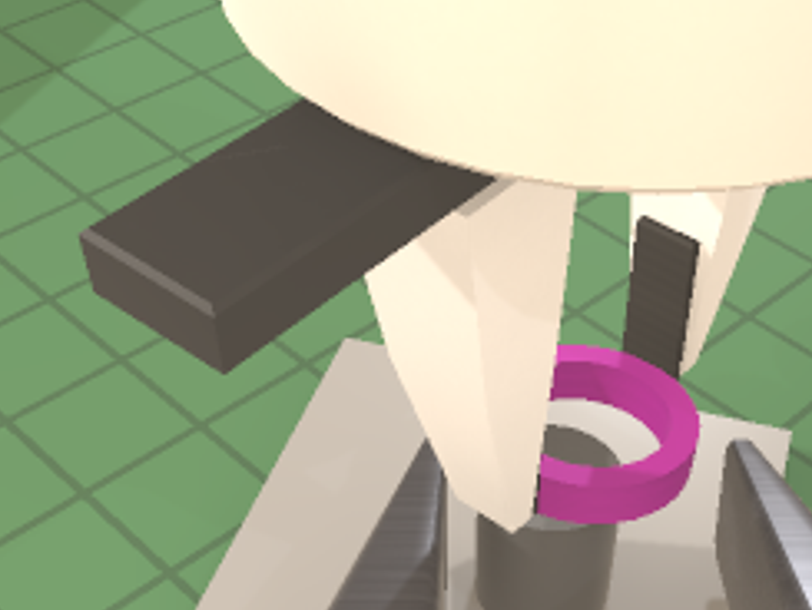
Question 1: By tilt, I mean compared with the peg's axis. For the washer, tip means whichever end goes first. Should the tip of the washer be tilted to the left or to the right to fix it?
The tip should be tilted to the right.
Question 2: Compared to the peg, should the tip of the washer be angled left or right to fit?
Right.
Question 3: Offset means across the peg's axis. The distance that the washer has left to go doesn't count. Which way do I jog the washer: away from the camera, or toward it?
toward
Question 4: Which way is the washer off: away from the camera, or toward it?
away
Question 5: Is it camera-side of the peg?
No.
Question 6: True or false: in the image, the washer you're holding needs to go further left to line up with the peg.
True
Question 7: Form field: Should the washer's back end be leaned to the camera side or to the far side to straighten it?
The back end should be leaned 5° to the camera side.
